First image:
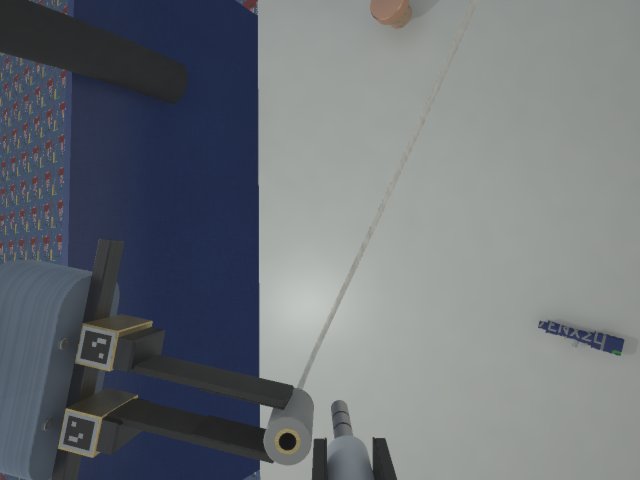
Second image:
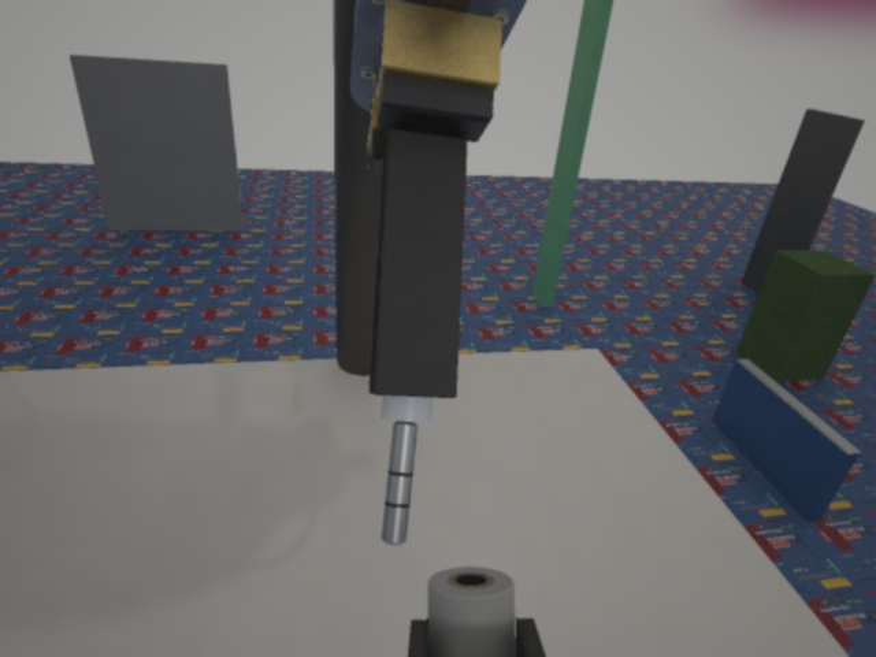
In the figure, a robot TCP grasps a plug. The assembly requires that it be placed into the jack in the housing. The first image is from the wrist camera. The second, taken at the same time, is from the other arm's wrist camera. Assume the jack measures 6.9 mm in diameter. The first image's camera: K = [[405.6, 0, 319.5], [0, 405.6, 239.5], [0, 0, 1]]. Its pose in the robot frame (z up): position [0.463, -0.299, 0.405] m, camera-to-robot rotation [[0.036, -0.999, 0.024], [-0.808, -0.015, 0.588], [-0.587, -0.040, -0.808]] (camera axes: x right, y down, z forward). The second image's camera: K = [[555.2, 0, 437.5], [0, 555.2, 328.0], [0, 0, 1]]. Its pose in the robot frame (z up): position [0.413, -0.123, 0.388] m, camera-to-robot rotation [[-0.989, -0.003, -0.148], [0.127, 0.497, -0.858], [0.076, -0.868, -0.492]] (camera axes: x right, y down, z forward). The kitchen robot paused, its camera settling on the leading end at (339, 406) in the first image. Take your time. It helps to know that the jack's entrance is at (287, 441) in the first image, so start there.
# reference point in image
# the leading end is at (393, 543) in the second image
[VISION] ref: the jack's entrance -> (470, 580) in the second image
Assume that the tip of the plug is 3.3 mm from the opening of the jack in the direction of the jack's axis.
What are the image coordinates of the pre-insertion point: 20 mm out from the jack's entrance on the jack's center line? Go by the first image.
(282, 469)
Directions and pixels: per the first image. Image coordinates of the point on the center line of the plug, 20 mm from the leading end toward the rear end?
(343, 437)
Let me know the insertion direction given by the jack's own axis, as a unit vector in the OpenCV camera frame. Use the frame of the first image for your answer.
[0.01, 0.02, 1.00]
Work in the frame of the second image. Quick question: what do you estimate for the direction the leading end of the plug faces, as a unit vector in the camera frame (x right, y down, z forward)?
[-0.09, 0.98, -0.16]
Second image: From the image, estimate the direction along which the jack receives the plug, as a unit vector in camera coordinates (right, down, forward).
[0.01, 1.00, -0.10]
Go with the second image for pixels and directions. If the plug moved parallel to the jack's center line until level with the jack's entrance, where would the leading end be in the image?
(393, 557)
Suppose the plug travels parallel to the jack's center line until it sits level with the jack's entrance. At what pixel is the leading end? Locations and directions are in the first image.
(338, 403)
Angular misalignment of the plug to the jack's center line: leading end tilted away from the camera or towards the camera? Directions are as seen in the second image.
towards
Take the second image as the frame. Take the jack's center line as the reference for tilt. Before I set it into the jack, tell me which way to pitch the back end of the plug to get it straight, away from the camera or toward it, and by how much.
Toward the camera by 3.5°
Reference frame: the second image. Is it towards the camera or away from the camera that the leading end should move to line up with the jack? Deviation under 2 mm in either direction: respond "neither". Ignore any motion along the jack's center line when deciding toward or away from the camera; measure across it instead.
towards
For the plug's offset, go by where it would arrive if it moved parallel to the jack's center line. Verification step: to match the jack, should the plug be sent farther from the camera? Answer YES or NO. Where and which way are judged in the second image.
NO
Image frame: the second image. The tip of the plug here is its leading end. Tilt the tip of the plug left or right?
Right
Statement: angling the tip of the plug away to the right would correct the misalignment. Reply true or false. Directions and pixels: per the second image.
true
